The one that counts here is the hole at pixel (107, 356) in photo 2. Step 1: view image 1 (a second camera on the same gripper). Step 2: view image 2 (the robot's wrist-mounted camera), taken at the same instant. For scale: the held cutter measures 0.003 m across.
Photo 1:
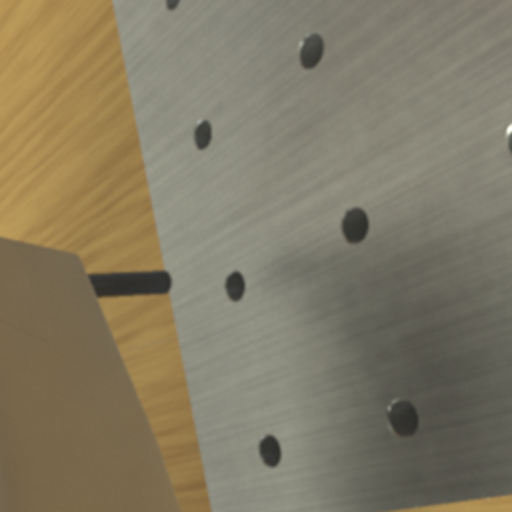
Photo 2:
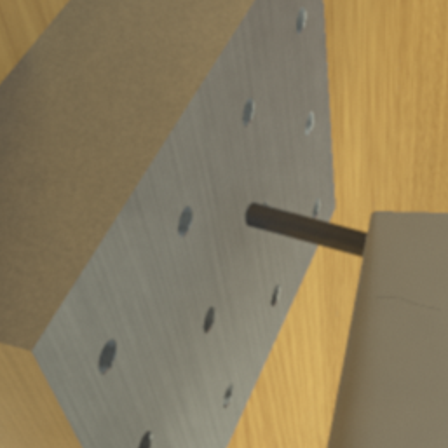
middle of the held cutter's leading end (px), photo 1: x=166, y=282
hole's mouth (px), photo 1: x=269, y=451
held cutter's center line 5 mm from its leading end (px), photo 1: x=131, y=283
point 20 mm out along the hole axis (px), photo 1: x=123, y=465
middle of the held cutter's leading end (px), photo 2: x=248, y=213
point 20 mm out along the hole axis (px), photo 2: x=280, y=403
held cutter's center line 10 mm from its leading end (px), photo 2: x=327, y=234
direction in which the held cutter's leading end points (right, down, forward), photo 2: [-0.95, -0.26, 0.17]
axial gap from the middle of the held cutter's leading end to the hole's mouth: 7.9 mm
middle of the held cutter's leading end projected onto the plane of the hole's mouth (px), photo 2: x=187, y=198
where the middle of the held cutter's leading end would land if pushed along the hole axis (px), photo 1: x=219, y=281
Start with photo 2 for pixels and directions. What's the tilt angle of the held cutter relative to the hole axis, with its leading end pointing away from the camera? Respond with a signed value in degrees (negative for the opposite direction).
0
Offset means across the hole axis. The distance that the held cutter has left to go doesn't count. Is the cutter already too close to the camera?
No
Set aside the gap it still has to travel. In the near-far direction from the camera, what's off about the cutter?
It's too far from the camera.
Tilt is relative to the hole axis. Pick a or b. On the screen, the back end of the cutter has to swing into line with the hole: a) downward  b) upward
b
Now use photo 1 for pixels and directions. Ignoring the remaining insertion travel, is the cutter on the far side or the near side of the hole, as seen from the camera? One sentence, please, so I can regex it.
It is on the far side.
